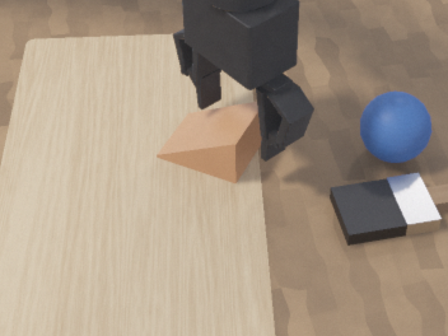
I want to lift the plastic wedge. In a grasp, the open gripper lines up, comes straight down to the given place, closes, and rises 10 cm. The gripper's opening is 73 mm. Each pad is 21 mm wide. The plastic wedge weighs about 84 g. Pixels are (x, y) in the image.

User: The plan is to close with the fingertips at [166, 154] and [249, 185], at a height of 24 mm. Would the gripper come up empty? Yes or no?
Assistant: Yes
